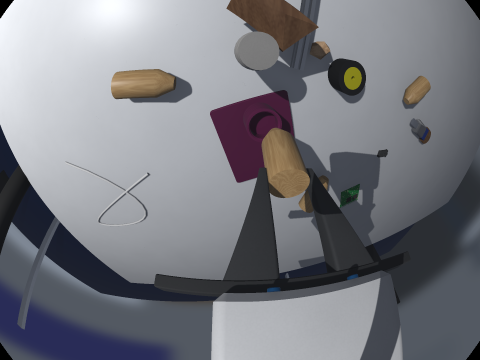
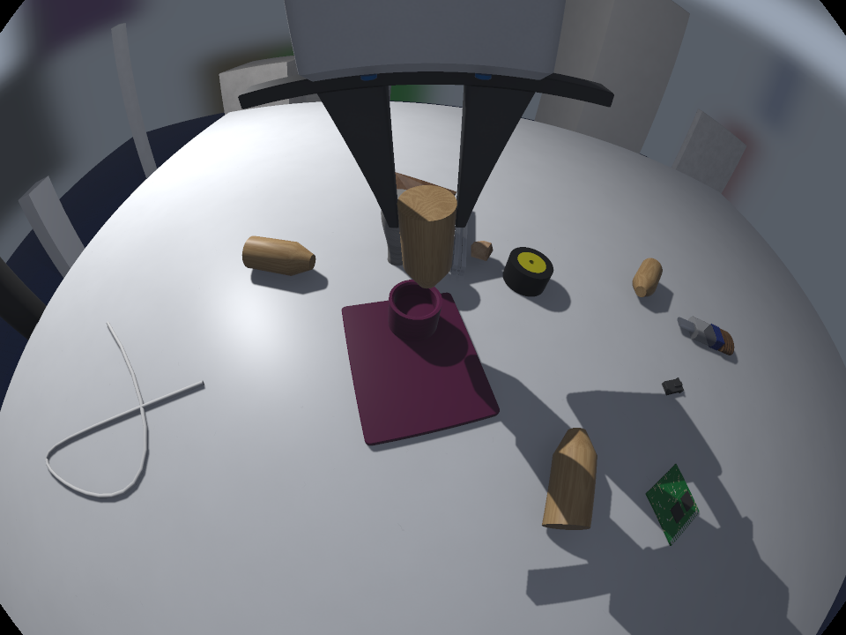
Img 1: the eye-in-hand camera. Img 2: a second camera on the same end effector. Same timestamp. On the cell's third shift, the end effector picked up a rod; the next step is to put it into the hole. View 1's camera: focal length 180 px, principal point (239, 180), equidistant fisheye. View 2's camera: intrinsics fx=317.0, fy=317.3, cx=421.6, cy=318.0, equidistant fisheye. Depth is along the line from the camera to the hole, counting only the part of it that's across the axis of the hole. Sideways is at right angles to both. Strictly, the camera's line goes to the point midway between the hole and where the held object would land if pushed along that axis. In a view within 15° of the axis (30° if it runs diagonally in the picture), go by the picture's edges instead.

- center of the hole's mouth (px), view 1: (264, 126)
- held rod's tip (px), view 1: (275, 133)
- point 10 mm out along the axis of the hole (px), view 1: (267, 130)
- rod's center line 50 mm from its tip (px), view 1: (287, 177)
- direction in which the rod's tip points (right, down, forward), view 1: [0.00, -0.73, 0.68]
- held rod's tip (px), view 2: (427, 280)
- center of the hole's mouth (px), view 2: (415, 298)
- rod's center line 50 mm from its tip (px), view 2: (427, 212)
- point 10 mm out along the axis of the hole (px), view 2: (417, 287)
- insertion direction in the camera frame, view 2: [-0.11, 0.62, 0.78]
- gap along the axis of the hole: 16.1 mm
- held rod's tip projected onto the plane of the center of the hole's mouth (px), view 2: (424, 299)
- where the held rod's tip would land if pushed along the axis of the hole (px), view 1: (270, 126)

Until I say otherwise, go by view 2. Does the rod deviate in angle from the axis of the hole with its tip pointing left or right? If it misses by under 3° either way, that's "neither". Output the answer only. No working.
right

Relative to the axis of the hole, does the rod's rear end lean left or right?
left

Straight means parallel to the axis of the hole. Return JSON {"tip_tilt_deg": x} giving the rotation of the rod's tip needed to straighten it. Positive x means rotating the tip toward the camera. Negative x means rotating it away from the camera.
{"tip_tilt_deg": 8}

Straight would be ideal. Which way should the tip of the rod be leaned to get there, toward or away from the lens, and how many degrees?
Toward the lens, 8°
